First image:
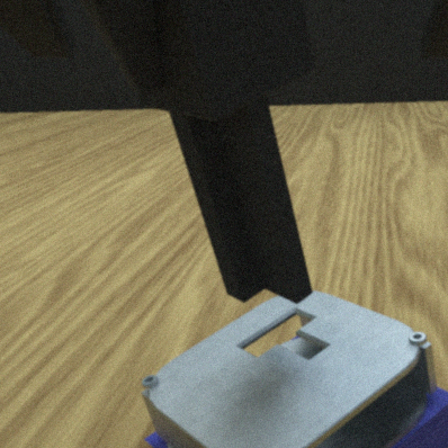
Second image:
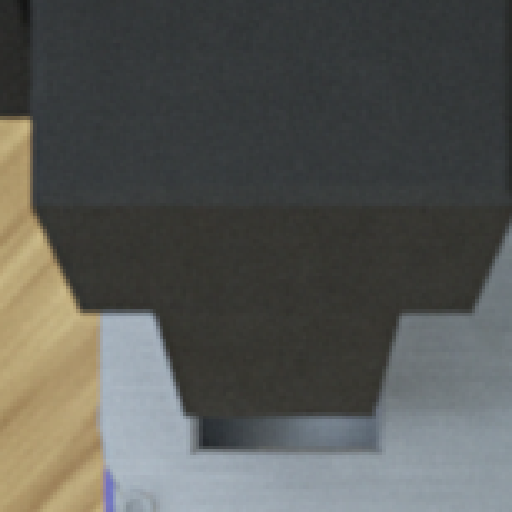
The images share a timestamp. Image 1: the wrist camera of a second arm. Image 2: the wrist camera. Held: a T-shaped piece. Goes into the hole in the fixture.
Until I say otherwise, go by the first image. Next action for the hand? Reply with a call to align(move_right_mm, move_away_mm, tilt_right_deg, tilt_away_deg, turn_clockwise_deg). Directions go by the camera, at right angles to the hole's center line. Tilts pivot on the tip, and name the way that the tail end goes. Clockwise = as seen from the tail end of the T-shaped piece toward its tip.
align(0.0, 0.0, 1, 4, 0)
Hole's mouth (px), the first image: [291, 338]
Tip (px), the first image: [279, 289]
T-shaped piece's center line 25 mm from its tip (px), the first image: [261, 220]
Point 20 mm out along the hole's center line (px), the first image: [279, 286]
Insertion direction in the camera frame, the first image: [0.23, 0.85, 0.47]
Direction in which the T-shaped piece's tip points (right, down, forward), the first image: [0.24, 0.82, 0.53]
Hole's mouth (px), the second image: [286, 357]
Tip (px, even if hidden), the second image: [279, 327]
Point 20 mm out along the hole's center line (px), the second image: [278, 324]
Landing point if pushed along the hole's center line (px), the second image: [286, 357]
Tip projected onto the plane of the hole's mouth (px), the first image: [291, 338]
